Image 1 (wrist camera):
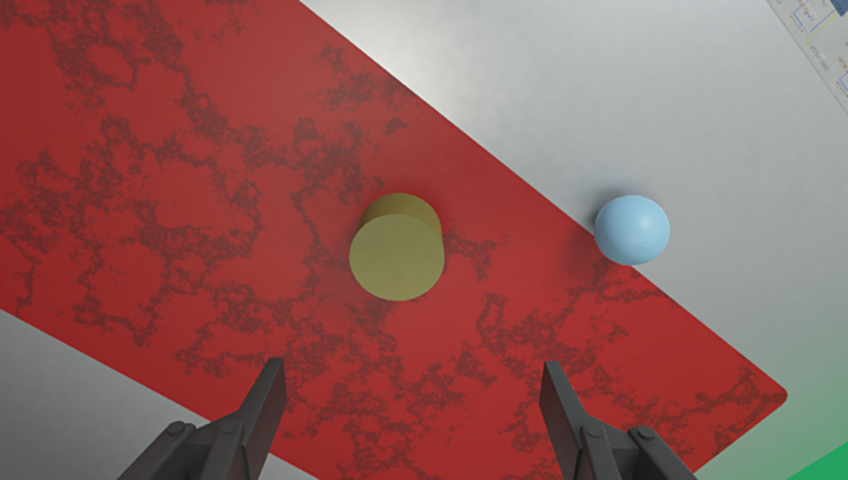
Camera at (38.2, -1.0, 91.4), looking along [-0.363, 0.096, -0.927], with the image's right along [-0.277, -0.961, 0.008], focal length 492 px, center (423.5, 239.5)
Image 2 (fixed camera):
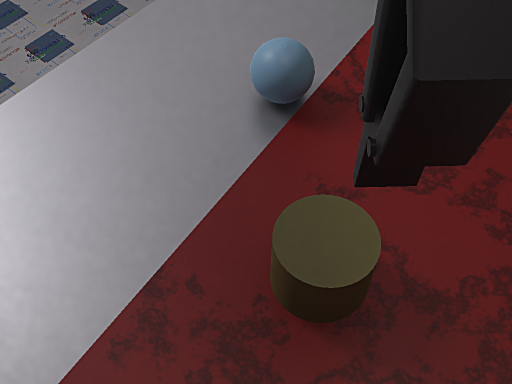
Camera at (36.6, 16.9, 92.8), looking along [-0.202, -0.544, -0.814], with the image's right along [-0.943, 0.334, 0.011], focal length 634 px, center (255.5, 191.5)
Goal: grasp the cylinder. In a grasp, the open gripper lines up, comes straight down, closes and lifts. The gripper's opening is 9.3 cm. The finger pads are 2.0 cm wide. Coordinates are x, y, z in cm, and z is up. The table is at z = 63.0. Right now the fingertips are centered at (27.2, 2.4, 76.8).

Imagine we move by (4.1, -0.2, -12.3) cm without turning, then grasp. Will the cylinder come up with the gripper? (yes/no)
no
